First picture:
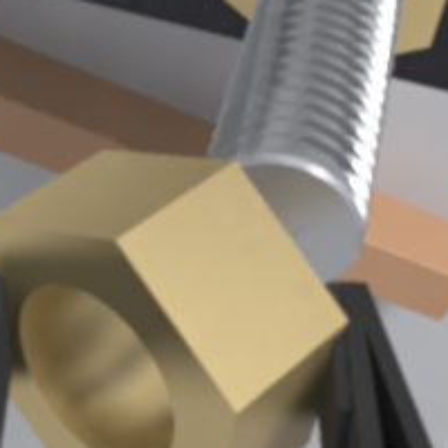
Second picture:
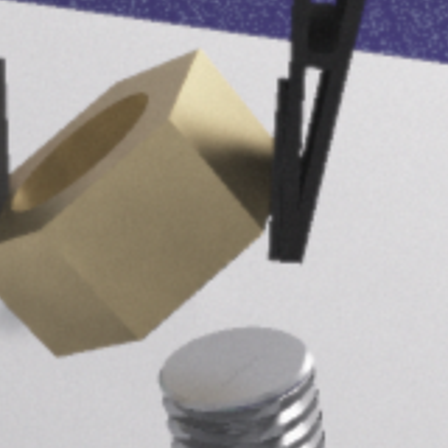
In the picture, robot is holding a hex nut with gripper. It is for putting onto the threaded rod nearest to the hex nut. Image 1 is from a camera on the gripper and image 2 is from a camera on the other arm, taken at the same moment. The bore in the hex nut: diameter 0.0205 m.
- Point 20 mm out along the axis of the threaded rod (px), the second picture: (208, 217)
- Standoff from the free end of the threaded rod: 14.4 mm
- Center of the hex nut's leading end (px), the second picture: (173, 258)
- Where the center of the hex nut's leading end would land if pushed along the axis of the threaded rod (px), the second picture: (193, 360)
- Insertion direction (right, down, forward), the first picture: [0.20, -0.61, 0.77]
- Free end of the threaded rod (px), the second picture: (234, 363)
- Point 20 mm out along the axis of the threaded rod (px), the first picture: (248, 351)
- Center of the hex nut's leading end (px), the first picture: (207, 294)
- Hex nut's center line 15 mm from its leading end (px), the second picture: (91, 164)
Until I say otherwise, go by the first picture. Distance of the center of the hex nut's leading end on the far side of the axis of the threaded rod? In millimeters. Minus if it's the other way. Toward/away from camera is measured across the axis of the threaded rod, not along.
-1.0
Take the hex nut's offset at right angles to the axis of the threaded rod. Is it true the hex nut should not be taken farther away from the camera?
No
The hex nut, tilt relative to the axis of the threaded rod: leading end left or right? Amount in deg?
Right, 29°
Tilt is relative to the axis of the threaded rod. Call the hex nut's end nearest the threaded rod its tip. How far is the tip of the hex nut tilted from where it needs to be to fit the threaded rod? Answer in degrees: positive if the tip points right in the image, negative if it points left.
+29°
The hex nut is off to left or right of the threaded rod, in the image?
Left
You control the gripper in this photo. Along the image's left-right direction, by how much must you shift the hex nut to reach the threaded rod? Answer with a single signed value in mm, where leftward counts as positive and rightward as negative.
-5.4 mm
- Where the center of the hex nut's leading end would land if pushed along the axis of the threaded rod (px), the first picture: (230, 211)
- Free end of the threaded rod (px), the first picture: (276, 230)
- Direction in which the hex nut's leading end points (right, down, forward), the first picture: [0.66, -0.44, 0.61]
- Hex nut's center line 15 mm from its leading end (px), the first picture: (108, 367)
